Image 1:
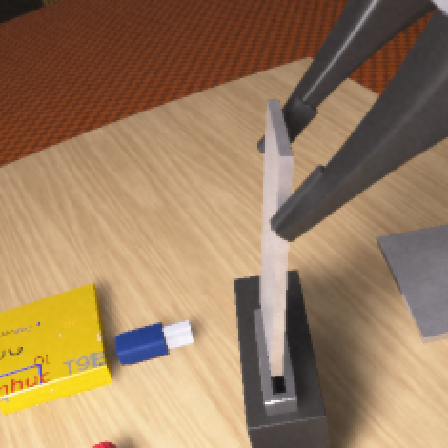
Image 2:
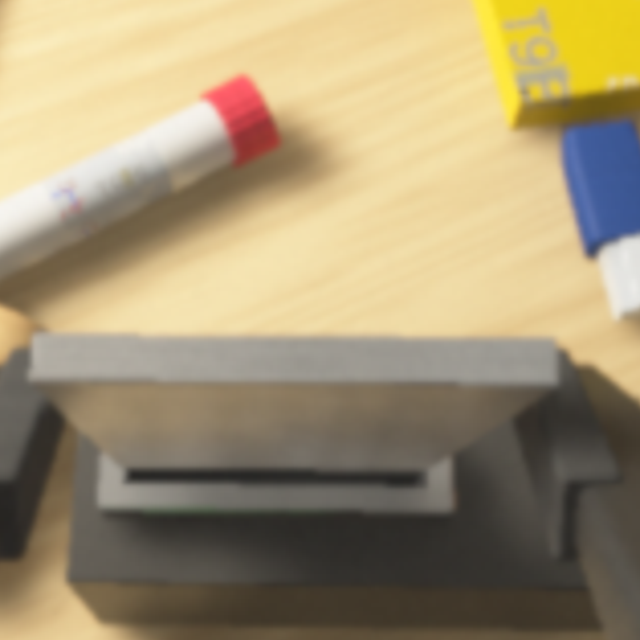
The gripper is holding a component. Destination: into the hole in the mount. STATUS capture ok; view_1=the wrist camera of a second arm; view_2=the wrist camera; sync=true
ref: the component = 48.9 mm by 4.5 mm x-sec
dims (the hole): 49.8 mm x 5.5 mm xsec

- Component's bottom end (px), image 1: (270, 335)
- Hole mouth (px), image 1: (273, 350)
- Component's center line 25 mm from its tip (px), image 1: (272, 287)
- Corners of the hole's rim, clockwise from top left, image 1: (262, 313), (274, 311), (286, 392), (273, 394)
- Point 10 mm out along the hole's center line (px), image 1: (270, 333)
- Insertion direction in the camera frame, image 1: [0.03, 0.74, 0.67]
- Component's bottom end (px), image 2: (275, 453)
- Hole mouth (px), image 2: (276, 468)
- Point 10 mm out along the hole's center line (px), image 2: (275, 452)
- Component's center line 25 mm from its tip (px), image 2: (279, 437)
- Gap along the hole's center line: 9 mm
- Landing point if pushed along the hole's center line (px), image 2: (275, 467)
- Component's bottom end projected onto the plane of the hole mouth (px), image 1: (273, 350)

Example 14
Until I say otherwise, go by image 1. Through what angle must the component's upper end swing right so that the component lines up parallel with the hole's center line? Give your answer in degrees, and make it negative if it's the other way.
-9

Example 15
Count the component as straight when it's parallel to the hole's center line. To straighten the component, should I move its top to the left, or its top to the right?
Top to the left

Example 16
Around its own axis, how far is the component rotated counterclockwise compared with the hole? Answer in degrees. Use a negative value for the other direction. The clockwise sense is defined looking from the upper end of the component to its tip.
1

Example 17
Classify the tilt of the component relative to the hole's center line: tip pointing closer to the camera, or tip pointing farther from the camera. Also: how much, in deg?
2 deg closer

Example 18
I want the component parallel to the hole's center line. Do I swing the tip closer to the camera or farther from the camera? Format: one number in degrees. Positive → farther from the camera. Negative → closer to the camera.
2
